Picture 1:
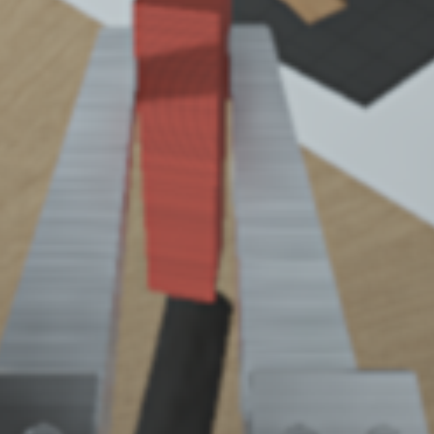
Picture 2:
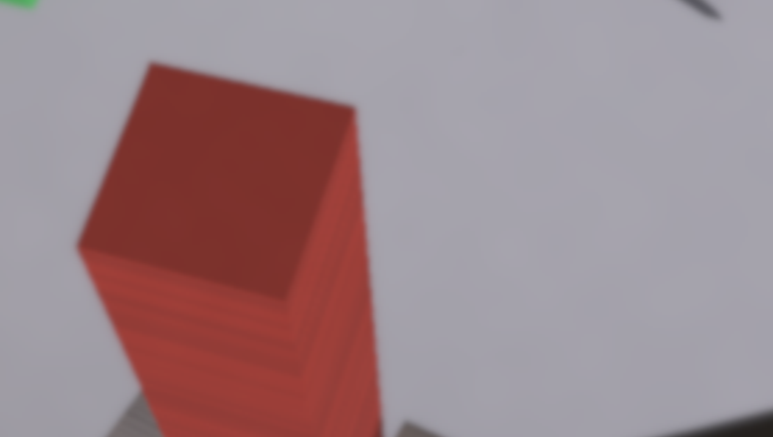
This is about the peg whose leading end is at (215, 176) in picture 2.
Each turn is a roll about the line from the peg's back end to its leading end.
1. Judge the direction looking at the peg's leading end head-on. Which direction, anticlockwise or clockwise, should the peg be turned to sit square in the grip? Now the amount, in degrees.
clockwise, 10°

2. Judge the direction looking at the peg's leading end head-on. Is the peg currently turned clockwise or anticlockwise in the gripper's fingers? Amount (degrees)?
anticlockwise, 10°

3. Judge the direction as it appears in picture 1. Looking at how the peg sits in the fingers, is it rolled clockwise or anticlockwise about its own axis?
clockwise

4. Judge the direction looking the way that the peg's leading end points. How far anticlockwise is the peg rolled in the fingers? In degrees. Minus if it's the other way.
-10
